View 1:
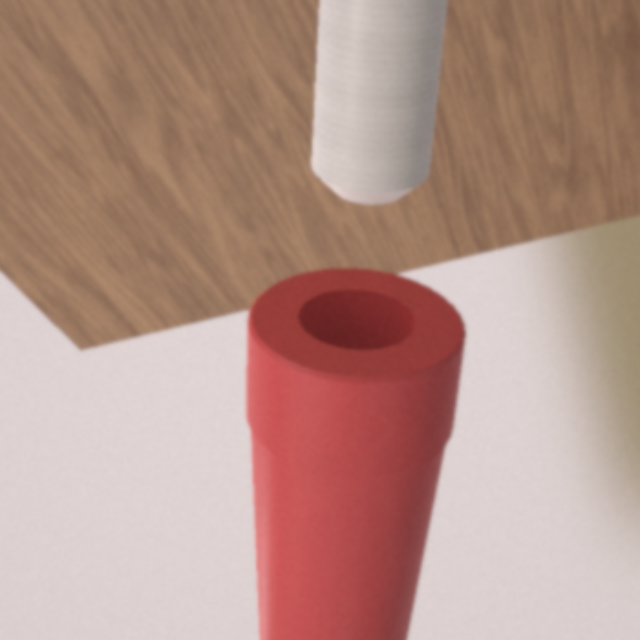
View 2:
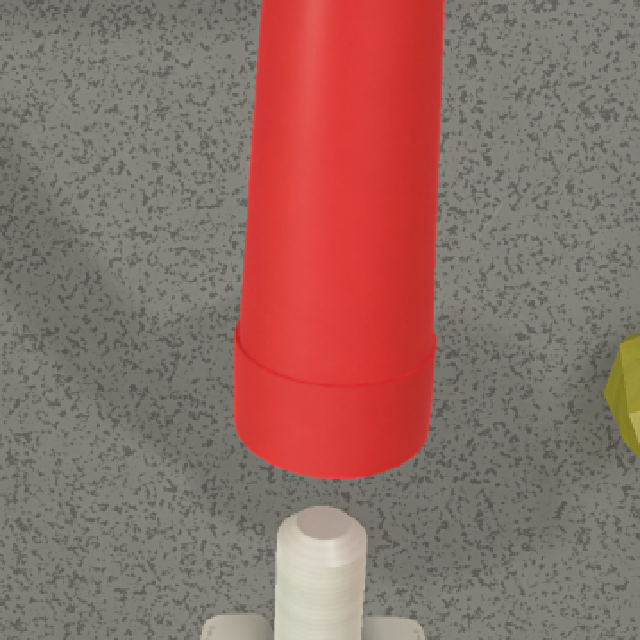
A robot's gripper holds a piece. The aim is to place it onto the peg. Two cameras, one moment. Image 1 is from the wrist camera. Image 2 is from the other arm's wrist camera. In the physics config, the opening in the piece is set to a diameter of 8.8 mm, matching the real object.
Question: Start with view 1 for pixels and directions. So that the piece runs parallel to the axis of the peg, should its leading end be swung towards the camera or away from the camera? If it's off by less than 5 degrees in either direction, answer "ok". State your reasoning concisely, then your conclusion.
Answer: Leading end at (356, 318)
30 mm back along its center line: (334, 607)
If it were straight, that would be at (334, 607)
The difference has a component of 0.0 px away from the camera
At about 8.21 px/mm, that's 0.0 / 8.21 = 0.0 mm
Its back end leans asin(0.0 / 30) = 0° that way
=> ok
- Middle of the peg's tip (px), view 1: (368, 189)
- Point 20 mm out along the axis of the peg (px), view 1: (350, 419)
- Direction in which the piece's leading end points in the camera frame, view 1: [0.03, -0.86, -0.51]
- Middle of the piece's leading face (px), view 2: (331, 422)
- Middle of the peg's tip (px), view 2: (323, 522)
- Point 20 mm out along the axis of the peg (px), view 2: (332, 327)
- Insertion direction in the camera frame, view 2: [-0.01, 0.89, 0.45]
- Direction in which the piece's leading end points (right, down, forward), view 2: [-0.02, 0.89, 0.45]
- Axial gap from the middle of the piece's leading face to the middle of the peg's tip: 10.8 mm
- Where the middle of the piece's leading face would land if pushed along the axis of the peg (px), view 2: (325, 523)
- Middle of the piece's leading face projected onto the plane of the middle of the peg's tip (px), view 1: (366, 187)
